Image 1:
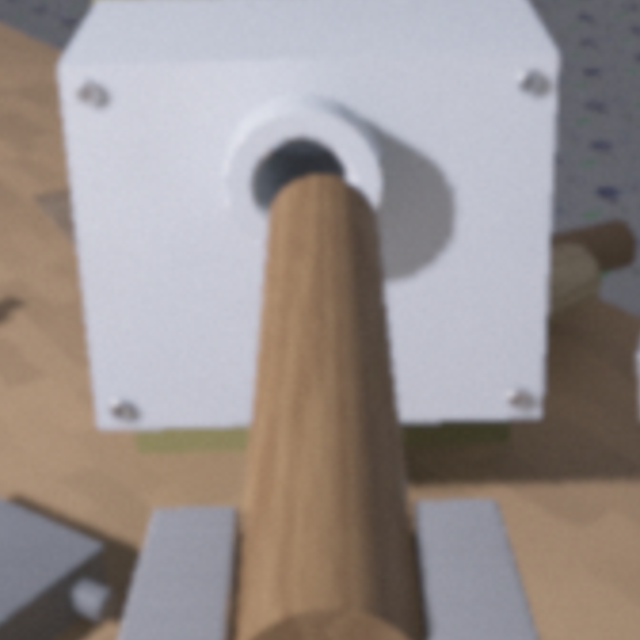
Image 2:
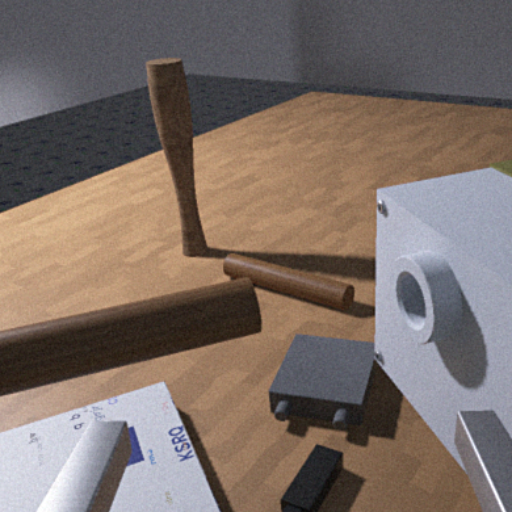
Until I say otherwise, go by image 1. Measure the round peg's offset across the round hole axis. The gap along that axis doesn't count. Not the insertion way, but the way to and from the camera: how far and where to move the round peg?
15.6 mm farther from the camera
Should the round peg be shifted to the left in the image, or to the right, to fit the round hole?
It should be shifted to the left.
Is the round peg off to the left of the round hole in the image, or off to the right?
It's off to the right.
